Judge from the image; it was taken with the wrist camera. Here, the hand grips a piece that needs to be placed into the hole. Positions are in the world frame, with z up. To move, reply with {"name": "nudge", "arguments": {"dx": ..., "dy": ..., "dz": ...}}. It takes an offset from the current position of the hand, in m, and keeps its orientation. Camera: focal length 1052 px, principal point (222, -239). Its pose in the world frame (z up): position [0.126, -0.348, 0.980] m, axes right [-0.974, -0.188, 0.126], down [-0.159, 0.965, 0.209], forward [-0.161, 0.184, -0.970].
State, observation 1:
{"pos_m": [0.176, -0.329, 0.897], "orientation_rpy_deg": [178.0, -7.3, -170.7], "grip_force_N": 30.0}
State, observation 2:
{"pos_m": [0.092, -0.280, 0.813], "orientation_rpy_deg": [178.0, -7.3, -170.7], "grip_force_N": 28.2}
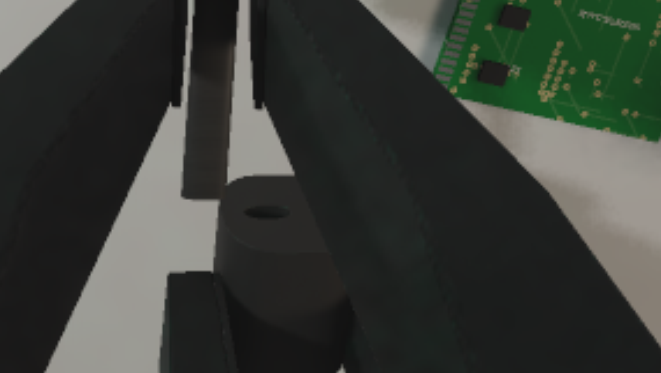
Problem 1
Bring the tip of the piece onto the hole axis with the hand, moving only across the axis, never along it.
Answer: {"name": "nudge", "arguments": {"dx": -0.014, "dy": -0.001, "dz": -0.013}}

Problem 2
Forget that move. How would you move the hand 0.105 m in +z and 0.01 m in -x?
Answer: {"name": "nudge", "arguments": {"dx": -0.010, "dy": 0.000, "dz": 0.105}}

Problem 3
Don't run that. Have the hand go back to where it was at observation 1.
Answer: {"name": "nudge", "arguments": {"dx": 0.084, "dy": -0.049, "dz": 0.084}}
